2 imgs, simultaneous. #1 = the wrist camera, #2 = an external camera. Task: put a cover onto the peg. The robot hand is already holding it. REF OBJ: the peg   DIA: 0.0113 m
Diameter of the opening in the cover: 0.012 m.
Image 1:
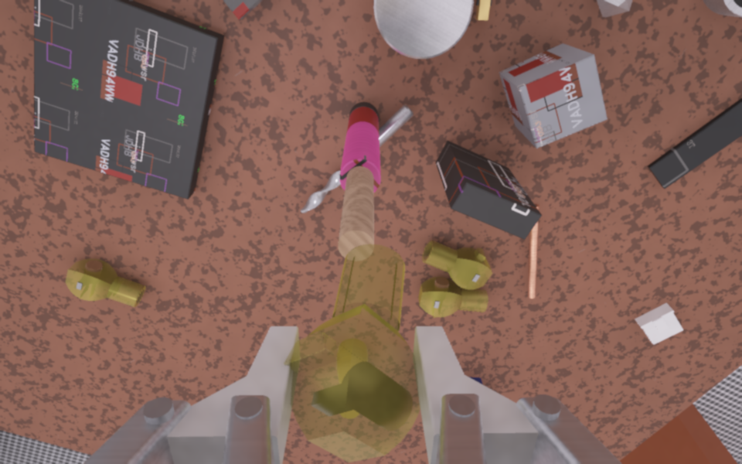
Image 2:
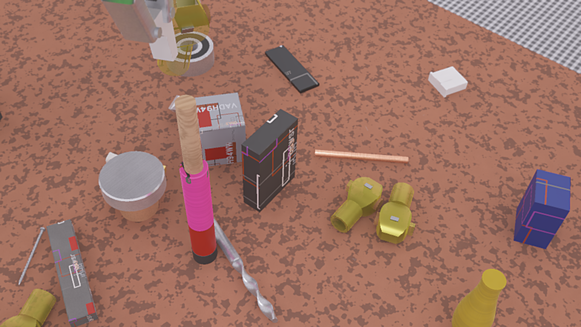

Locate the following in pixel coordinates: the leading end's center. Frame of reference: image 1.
(374,264)
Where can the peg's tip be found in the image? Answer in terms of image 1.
(356,246)
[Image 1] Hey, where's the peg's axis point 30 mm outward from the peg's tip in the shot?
(352,306)
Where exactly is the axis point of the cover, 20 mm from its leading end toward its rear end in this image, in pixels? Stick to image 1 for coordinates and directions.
(365,327)
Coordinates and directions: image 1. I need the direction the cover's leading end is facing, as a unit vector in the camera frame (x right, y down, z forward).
[0.11, -0.69, 0.71]
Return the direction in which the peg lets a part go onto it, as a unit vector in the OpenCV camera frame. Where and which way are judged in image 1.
[-0.01, -0.50, 0.87]
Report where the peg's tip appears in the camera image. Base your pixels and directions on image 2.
(185,102)
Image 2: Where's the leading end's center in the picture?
(173,63)
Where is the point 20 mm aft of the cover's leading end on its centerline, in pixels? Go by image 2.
(177,38)
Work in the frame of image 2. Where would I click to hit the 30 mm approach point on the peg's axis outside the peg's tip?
(179,58)
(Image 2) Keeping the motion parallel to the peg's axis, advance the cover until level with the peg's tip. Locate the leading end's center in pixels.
(177,92)
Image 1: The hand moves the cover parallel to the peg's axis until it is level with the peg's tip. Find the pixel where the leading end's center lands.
(374,228)
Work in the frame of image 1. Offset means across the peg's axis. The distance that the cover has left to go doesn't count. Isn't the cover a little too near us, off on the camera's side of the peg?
Yes
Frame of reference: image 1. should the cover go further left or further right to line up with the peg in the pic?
further left
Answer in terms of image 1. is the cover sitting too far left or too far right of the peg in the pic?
too far right
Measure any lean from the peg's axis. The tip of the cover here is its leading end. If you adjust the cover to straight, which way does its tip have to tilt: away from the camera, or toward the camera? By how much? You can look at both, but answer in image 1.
Away from the camera, 14.7 degrees
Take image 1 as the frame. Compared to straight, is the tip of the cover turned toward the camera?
Yes
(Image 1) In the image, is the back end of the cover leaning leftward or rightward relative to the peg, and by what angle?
Leftward, 6.3°
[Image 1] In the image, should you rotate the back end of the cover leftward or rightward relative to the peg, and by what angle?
Rightward, 6.3°
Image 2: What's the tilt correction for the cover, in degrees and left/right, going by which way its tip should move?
10.2° right
